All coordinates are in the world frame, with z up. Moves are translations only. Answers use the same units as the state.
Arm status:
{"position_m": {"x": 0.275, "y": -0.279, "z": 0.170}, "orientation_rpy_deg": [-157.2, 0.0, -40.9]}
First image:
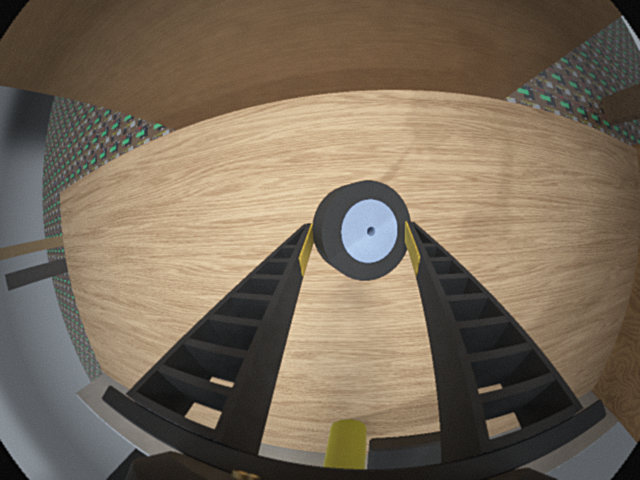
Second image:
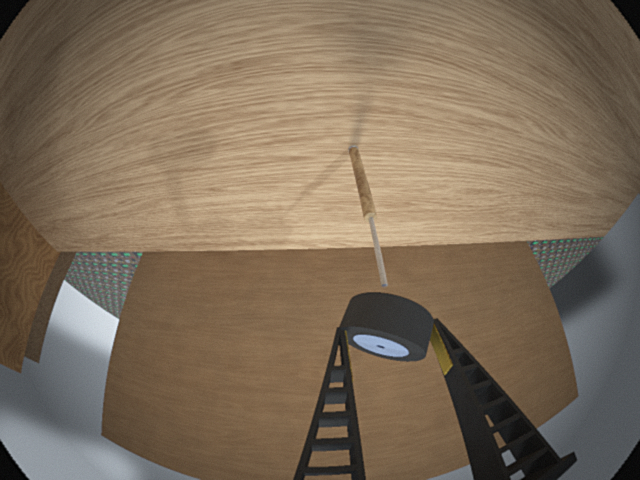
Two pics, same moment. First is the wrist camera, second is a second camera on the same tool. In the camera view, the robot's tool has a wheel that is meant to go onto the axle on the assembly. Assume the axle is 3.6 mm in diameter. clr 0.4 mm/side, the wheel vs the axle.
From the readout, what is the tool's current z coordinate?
0.170 m
